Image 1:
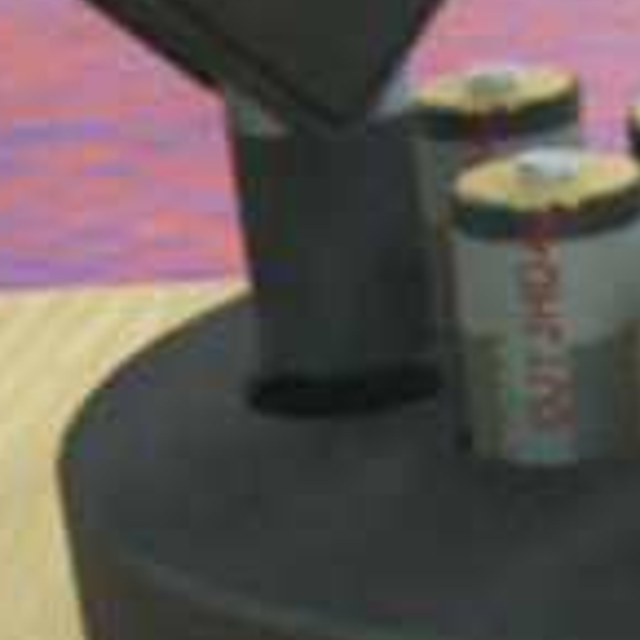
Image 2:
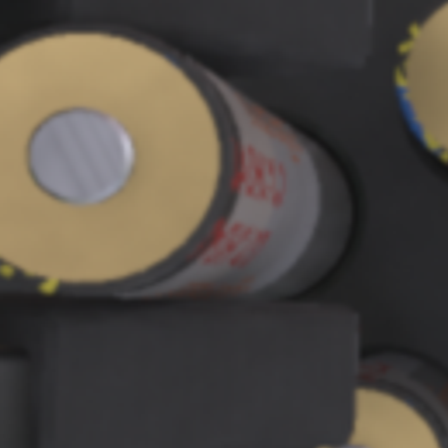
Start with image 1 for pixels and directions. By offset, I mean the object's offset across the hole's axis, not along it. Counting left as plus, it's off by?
-0.7 mm
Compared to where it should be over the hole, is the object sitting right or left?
right
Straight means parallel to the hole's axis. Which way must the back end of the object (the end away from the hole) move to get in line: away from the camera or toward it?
Toward it
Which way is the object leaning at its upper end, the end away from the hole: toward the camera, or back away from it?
Back away from it
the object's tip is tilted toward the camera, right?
yes
